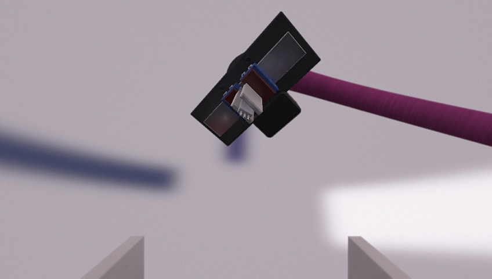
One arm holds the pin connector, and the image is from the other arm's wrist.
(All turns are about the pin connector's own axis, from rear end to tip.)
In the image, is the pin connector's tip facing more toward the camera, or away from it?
Toward

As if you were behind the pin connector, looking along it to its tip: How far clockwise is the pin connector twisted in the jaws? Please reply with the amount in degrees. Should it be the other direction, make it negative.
13

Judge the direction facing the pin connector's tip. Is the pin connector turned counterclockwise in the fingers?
Yes
